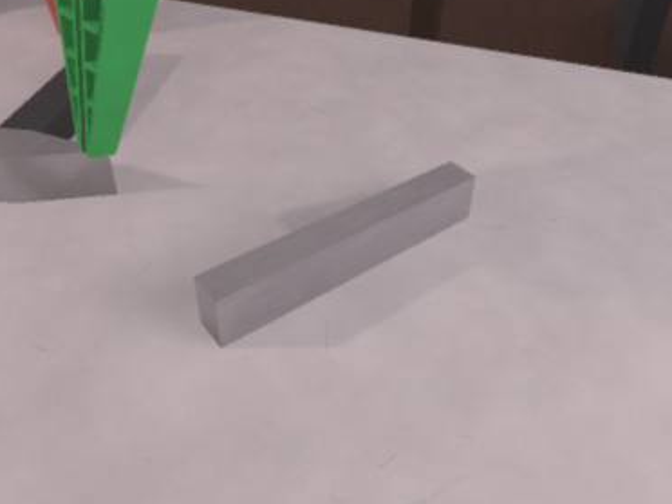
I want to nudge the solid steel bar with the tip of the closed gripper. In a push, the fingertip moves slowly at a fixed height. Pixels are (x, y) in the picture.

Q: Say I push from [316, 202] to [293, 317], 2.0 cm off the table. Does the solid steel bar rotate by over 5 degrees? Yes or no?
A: Yes
